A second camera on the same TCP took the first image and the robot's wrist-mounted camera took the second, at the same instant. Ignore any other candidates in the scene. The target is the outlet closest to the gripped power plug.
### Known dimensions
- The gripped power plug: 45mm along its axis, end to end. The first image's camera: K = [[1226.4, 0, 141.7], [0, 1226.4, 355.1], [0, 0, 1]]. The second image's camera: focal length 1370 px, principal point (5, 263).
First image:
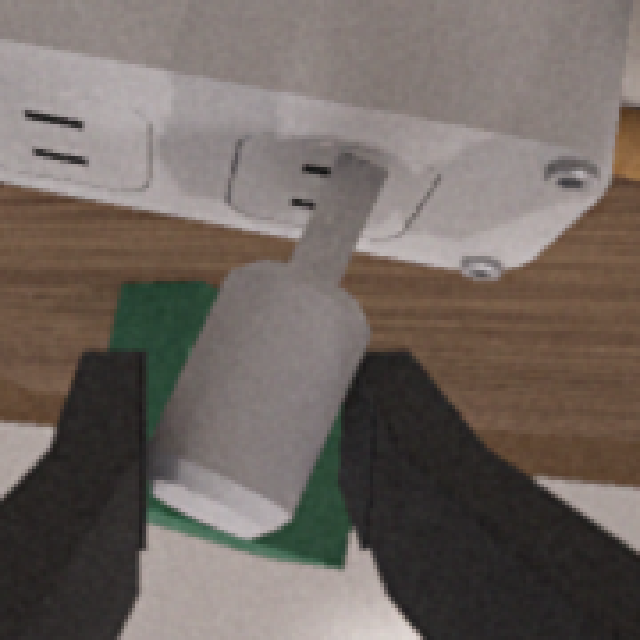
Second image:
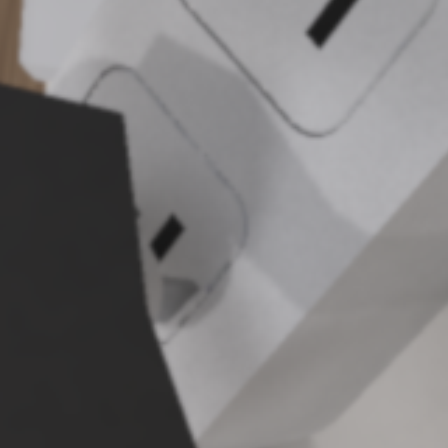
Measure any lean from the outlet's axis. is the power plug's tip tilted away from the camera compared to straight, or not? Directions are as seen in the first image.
yes
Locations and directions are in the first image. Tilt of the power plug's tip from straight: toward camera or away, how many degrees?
Away, 1.6°
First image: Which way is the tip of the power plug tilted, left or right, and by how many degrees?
Right, 13.6 degrees
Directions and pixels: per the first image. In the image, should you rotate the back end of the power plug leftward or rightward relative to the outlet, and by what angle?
Rightward, 13.6°
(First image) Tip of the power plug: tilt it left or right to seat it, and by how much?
Left by 13.6°
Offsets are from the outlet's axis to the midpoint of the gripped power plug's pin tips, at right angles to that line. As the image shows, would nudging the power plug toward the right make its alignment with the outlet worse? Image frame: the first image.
Yes
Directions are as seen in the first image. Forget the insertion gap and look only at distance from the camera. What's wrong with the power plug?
Too close to the camera.
